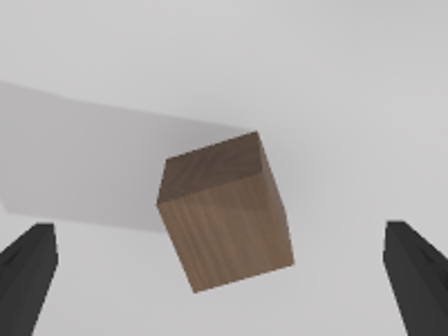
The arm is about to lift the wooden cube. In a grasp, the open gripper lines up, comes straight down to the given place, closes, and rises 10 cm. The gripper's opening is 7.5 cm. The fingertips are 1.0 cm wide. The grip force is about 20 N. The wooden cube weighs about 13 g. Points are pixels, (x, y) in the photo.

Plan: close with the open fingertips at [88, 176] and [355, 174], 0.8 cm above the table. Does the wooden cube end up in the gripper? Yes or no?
Yes
